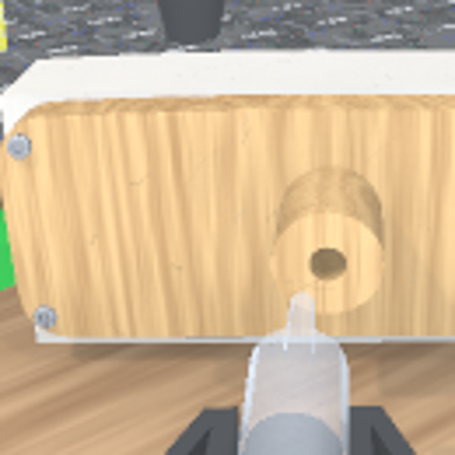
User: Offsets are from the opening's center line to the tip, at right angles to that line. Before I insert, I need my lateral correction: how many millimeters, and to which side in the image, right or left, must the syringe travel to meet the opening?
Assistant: 3.5 mm, right
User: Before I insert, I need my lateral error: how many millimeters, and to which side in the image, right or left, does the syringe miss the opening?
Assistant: 3.5 mm, left
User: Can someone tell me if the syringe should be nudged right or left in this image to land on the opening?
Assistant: It should be nudged right.
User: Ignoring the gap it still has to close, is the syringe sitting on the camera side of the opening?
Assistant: Yes
